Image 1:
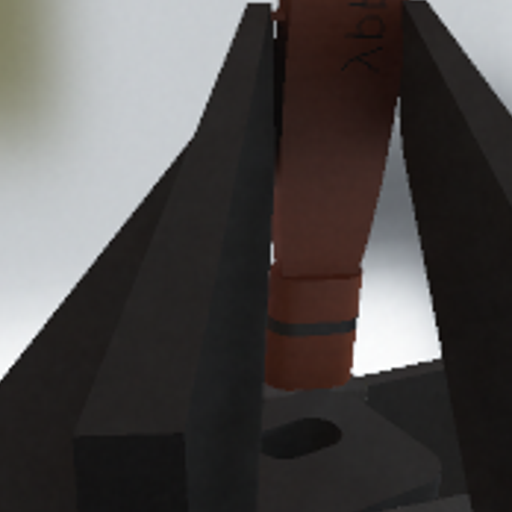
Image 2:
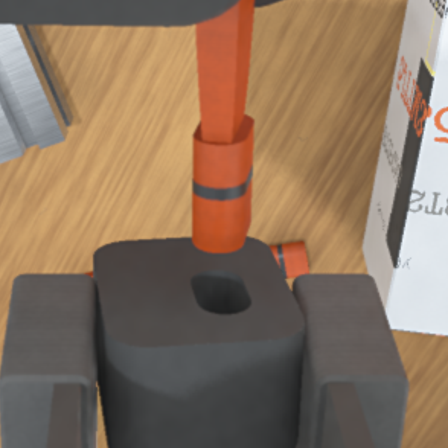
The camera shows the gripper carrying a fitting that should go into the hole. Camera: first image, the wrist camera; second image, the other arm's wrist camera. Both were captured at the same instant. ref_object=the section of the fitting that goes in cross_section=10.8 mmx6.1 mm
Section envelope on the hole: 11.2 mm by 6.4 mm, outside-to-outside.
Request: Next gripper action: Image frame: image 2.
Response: Turn the fitting 20 degrees anticlockwise, as seen from its tail end. Then guide it straight in.

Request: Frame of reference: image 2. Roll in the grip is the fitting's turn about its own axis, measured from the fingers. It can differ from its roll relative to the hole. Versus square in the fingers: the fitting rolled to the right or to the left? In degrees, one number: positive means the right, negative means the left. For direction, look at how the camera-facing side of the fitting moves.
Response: 17

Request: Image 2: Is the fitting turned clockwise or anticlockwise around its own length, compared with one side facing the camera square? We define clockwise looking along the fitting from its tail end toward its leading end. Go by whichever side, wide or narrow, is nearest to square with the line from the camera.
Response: Clockwise
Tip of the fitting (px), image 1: (305, 376)
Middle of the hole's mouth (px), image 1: (298, 437)
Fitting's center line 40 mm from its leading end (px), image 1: (340, 37)
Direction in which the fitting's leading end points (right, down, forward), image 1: [-0.10, 0.98, 0.16]
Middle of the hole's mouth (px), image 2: (220, 291)
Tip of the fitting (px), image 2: (221, 233)
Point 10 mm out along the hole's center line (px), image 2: (222, 214)
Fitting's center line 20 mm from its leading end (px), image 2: (225, 68)
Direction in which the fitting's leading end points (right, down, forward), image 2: [0.01, 0.92, 0.40]
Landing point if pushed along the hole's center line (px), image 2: (220, 291)
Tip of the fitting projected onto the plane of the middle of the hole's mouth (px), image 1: (299, 437)

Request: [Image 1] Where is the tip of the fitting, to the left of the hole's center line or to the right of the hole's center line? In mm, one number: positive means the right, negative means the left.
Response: 0
